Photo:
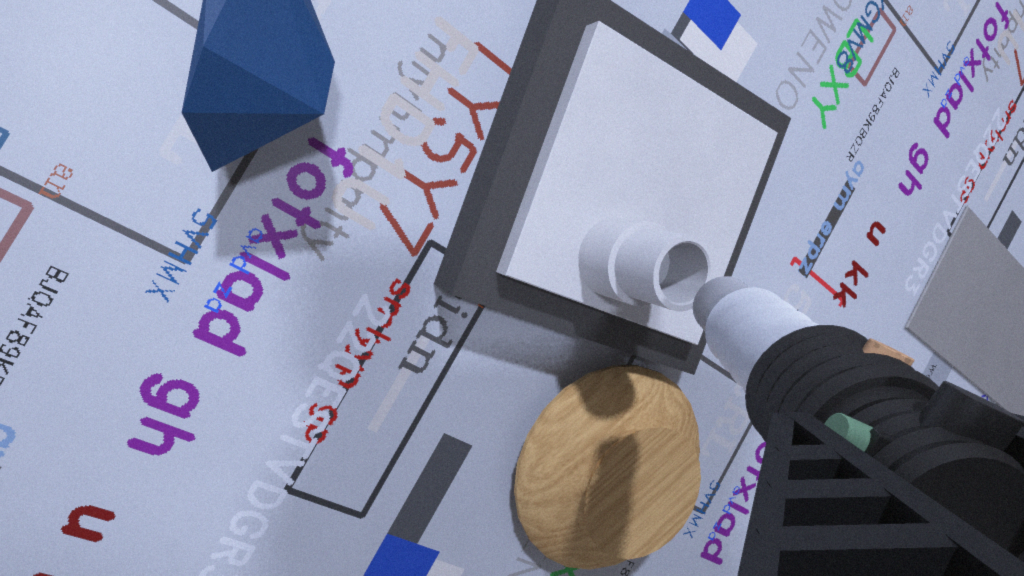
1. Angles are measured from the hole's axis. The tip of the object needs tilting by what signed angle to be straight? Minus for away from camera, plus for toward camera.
+22°

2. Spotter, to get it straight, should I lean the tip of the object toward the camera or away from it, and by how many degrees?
Toward the camera, 22°

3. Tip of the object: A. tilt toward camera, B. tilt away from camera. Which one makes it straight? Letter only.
A

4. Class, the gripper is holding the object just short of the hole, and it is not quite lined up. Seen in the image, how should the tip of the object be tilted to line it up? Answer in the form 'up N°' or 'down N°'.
down 11°

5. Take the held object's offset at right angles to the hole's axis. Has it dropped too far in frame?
Yes

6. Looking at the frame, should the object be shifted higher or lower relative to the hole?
Higher

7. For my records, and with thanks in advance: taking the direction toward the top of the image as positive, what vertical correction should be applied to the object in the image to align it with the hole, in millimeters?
+5.0 mm

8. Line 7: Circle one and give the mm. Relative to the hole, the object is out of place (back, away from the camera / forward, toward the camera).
Forward, toward the camera, 2.9 mm
